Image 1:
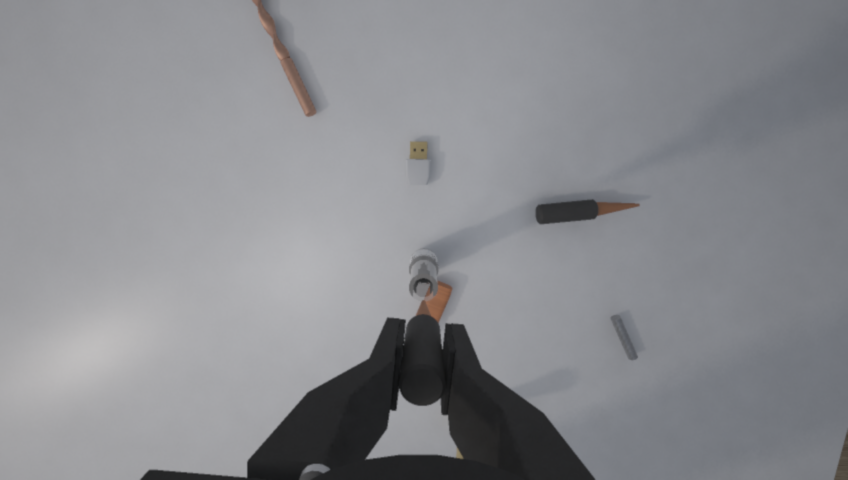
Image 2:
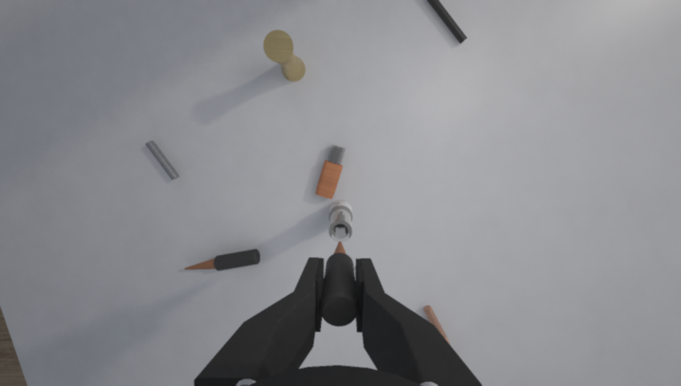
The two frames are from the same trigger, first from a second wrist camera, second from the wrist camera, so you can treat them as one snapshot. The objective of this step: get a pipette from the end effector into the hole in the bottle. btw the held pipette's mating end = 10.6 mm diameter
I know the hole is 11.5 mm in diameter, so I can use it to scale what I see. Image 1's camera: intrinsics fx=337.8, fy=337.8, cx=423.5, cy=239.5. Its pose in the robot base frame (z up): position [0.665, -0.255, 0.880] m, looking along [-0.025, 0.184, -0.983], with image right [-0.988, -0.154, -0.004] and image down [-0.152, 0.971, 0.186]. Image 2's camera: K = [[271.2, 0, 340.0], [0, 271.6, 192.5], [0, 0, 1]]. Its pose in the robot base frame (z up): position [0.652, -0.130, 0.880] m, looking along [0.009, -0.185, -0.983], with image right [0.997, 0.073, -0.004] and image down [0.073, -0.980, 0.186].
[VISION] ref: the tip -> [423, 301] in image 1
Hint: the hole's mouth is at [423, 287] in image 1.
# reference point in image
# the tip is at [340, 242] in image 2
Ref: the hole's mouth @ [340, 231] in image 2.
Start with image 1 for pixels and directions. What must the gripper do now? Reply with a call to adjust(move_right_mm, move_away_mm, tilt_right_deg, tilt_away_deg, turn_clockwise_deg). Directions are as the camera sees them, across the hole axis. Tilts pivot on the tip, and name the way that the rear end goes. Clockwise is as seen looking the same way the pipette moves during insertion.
adjust(-0.2, -0.1, 0, 0, 0)
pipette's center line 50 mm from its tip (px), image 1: [422, 352]
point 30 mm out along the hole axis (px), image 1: [423, 307]
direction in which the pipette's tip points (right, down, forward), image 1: [0.00, -0.19, 0.98]
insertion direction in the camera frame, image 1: [0.00, -0.19, 0.98]
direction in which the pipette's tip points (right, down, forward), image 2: [0.00, -0.19, 0.98]
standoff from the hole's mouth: 22.2 mm
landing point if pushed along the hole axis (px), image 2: [340, 231]
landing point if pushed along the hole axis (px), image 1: [423, 287]
